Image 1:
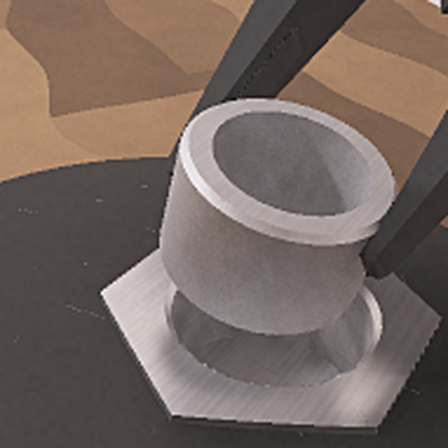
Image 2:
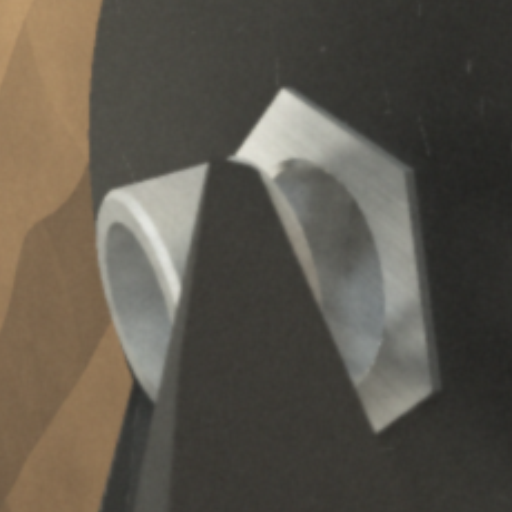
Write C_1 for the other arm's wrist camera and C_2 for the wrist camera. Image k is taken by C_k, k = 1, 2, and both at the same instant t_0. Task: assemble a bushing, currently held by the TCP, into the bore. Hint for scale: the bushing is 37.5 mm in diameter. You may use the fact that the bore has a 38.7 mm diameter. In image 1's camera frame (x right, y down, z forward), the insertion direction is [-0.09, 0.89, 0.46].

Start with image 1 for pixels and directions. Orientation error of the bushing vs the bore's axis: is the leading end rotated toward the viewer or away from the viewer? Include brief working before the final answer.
If it were straight, the bushing would be seen about 54° from end-on
It's seen about 47° from end-on
Its rear end leans 54 - 47 = 7° toward the viewer, so its leading end points away from the viewer
So: away
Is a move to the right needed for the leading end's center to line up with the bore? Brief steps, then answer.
Leading end at (260, 254), bore at (274, 308)
Gap along the axis ≈ 10.5 mm
Pushed straight in, it lands at (255, 298)
Its miss has a component of 19.9 px to the left
Scale that way ≈ 5.28 px/mm
Offset = 19.9 / 5.28 = 3.8 mm
So: yes
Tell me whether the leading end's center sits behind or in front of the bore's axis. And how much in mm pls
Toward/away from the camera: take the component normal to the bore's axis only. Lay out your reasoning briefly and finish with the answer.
Image 1: leading end at (260, 254), bore at (274, 308)
Image 2: leading end at (261, 265), bore at (306, 276)
Let g be the gap along the axis, d the offset away from image 1's camera, and s the offset to the right in image 1
s ≈ -3.8 mm
In image 1 it looks 9.4 mm out along the axis: 0.76 g + 0.64 d + 0.01 s = 9.4
In image 2 it looks 6.8 mm out along the axis: 0.82 g - 0.56 d + 0.13 s = 6.8
Solving: g = 10.5 mm, d = 2.3 mm
So: behind, 2.3 mm
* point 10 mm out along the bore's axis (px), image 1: (280, 266)
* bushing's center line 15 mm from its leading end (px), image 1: (282, 193)
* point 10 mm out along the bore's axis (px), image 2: (258, 285)
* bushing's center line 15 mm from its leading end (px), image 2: (180, 291)
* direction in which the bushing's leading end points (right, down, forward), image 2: [0.89, -0.24, 0.38]
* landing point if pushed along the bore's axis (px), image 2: (312, 255)
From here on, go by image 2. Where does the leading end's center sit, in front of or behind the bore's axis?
in front
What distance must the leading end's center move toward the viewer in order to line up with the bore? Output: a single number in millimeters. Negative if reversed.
-3.0
